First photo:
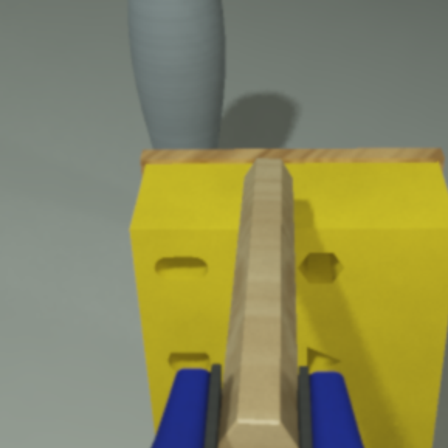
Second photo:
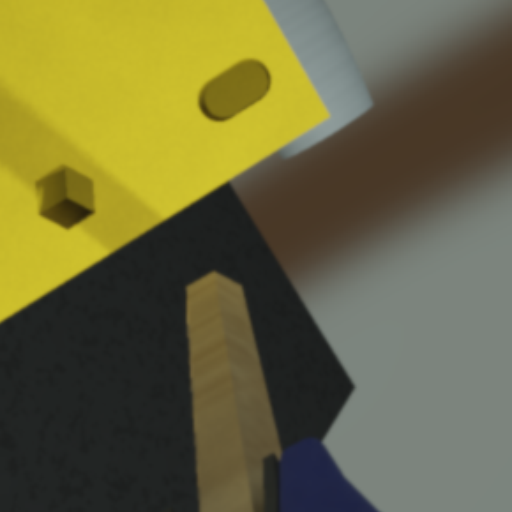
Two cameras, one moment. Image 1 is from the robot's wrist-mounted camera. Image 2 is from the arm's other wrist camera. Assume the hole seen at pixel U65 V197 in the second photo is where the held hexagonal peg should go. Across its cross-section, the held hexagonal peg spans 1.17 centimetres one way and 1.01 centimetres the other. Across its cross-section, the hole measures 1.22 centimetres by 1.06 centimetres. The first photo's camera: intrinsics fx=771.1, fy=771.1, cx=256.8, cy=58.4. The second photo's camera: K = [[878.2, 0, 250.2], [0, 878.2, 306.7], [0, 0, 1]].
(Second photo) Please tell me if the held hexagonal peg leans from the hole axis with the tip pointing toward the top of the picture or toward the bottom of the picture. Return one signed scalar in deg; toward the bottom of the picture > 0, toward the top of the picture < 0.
-7

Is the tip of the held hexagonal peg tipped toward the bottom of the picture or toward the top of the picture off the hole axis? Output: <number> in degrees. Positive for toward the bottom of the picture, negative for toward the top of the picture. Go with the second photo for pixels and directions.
-7

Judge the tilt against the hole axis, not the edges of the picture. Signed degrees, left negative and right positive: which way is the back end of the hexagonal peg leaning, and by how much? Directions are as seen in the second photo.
+5°

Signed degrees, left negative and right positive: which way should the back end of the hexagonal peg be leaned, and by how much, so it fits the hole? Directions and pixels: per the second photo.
-5°

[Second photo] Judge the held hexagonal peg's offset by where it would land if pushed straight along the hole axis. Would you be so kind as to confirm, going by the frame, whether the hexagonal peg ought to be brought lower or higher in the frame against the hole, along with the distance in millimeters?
Higher, 19 mm

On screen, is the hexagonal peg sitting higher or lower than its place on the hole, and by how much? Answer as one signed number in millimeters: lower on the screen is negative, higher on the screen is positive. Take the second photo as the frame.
-19 mm
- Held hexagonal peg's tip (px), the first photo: [268, 177]
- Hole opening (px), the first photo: [320, 268]
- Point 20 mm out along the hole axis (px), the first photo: [325, 327]
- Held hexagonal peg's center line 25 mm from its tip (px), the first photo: [266, 232]
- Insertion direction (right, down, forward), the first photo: [0.02, -0.46, 0.89]
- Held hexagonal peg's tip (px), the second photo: [214, 300]
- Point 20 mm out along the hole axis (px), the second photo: [39, 211]
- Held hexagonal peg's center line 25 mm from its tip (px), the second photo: [222, 355]
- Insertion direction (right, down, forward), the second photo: [0.00, -0.24, 0.97]
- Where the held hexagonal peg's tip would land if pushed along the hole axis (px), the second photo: [214, 298]
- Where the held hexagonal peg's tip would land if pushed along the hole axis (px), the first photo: [268, 172]

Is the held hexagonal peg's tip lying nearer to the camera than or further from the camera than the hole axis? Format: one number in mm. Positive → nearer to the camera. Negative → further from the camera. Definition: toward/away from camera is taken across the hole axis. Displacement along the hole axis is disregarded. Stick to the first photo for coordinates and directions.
+31

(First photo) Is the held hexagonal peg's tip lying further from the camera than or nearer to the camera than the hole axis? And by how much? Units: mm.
Nearer, 31 mm

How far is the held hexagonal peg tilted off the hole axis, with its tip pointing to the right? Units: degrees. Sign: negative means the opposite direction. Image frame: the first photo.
0
